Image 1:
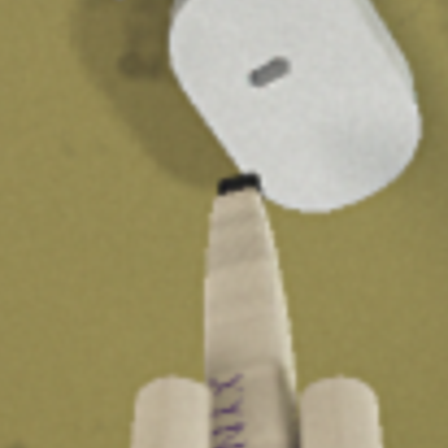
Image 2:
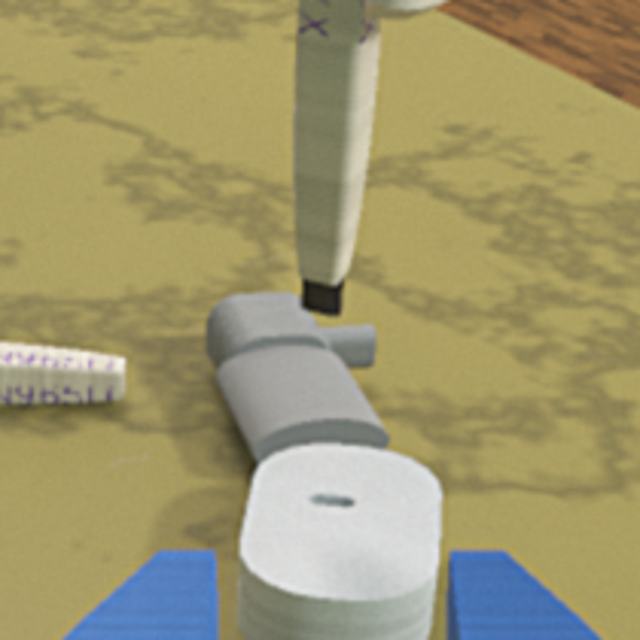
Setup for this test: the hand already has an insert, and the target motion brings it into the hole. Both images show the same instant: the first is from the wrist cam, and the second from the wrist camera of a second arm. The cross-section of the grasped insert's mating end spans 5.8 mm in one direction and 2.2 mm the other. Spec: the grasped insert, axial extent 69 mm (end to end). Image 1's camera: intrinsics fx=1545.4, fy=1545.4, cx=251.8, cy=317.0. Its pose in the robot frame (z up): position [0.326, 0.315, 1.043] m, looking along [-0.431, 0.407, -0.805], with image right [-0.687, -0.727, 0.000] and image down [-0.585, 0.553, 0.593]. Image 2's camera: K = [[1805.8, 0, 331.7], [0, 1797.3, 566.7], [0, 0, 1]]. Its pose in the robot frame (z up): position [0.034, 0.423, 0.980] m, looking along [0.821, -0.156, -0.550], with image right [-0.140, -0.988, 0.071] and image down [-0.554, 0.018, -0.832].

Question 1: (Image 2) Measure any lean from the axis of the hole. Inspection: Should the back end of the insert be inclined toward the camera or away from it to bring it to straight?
The back end should be inclined 5° away from the camera.
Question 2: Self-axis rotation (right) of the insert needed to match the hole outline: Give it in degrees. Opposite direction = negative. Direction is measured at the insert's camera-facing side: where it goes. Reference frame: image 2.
16
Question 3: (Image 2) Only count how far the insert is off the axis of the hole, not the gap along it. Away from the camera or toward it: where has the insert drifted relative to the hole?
Away from it
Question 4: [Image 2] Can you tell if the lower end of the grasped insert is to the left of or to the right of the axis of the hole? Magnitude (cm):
0.4 cm left
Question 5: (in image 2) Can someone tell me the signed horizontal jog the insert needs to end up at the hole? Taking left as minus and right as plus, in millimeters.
+4 mm
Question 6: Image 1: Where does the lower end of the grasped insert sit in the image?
(238, 181)
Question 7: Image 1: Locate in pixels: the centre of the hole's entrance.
(268, 74)
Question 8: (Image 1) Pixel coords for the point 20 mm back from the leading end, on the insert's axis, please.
(245, 282)
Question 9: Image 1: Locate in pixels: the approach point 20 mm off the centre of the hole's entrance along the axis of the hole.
(269, 145)
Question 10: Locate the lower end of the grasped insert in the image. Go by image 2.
(321, 310)
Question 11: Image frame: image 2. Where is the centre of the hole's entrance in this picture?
(331, 499)
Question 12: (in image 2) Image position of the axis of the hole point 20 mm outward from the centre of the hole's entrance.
(342, 375)
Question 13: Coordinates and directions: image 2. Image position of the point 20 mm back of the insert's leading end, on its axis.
(329, 175)
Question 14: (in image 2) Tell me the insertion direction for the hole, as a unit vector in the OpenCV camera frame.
[-0.07, 0.83, 0.55]
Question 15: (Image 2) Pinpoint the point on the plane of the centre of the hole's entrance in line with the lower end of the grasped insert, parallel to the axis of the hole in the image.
(307, 490)
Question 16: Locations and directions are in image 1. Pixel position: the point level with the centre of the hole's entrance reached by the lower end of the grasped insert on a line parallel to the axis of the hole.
(240, 76)
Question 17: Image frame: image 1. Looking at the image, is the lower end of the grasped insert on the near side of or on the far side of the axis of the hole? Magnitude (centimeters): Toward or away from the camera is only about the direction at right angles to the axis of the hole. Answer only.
0.0 cm
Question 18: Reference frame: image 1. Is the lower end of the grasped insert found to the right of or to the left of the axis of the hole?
left
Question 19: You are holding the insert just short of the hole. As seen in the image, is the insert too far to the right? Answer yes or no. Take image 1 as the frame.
No
